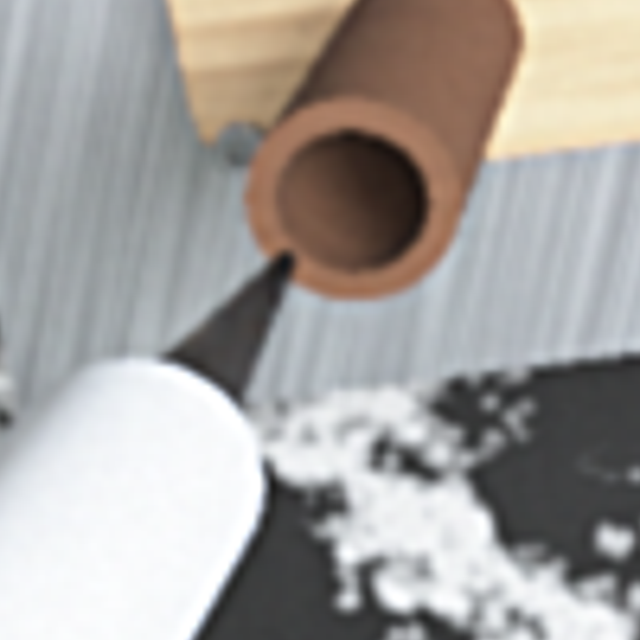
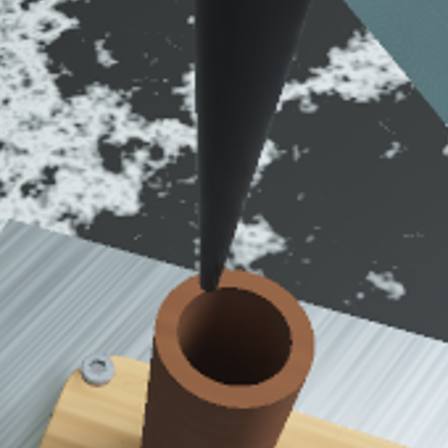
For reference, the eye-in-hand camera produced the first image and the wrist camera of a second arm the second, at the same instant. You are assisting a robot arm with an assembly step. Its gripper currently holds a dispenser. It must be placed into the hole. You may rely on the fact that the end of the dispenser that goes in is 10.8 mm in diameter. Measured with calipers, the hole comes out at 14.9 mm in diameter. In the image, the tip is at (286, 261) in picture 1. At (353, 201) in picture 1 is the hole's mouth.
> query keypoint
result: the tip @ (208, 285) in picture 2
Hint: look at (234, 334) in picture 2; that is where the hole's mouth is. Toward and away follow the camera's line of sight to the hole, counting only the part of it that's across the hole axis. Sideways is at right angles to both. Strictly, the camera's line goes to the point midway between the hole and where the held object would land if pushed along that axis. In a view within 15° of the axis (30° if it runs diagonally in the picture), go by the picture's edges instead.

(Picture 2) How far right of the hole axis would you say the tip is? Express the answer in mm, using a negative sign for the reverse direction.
-4
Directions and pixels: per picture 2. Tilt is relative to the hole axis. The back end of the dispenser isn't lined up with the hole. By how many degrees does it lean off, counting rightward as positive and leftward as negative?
-2°
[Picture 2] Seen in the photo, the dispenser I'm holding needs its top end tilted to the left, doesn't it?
No
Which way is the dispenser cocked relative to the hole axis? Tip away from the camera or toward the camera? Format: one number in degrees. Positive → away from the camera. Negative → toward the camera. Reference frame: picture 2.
-2
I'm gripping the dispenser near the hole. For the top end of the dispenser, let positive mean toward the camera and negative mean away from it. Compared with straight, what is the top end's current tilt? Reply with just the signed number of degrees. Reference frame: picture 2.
-2
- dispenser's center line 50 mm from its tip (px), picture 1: (130, 483)
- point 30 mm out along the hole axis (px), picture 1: (294, 320)
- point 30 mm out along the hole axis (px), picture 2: (273, 193)
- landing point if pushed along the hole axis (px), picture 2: (198, 331)
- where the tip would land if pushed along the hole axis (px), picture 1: (309, 218)
